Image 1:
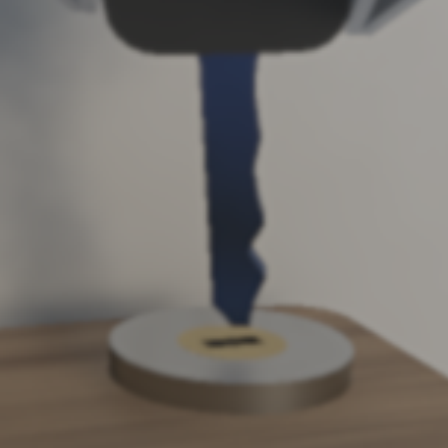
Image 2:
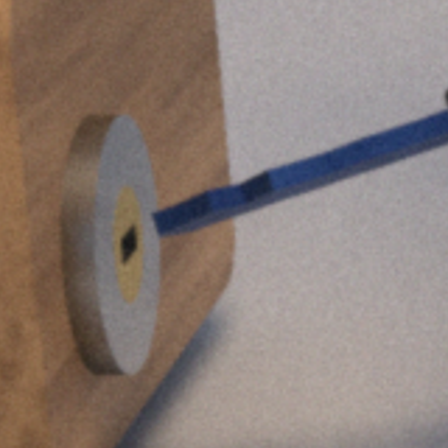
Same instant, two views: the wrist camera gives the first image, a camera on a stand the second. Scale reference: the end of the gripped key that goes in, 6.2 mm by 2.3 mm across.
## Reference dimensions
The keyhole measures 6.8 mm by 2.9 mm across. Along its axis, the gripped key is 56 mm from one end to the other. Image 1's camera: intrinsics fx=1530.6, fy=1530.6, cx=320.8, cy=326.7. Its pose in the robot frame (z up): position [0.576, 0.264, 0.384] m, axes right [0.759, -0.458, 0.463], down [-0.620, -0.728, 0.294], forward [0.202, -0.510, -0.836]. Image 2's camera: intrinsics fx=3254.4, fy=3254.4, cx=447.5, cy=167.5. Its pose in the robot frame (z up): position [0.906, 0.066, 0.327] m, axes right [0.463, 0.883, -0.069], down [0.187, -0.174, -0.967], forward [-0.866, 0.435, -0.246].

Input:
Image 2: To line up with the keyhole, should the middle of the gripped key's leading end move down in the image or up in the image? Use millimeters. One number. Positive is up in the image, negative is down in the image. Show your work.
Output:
Tip at (155, 225), keyhole at (128, 244)
Gap along the axis ≈ 3.1 mm
Pushed straight in, it lands at (126, 226)
Its miss has a component of 17.7 px up in the image
Scale that way ≈ 9.7 px/mm
Offset = 17.7 / 9.7 = 1.8 mm
Final answer: -1.8
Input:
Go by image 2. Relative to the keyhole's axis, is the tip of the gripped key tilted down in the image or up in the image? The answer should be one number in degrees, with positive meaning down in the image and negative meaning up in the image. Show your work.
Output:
Tip at (155, 225)
30 mm back along its center line: (431, 131)
If it were straight, that would be at (443, 217)
The difference has a component of 86.1 px up in the image
At about 9.78 px/mm, that's 86.1 / 9.78 = 8.8 mm
Its tail end leans asin(8.8 / 30) = 17° that way, so its tip points down in the image
Final answer: +17
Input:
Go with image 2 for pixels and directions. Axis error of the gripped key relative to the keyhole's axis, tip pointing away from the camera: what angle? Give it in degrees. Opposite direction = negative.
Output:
-8
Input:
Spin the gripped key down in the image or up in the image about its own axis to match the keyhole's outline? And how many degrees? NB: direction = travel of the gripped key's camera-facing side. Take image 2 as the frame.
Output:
25° down
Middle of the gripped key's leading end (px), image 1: (241, 320)
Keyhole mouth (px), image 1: (232, 342)
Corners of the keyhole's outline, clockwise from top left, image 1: (198, 340), (254, 335), (265, 343), (209, 348)
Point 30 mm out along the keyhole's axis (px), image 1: (247, 69)
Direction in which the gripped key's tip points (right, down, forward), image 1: [0.00, 0.81, 0.58]
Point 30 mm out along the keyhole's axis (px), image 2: (415, 235)
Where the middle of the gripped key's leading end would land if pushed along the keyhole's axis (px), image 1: (239, 347)
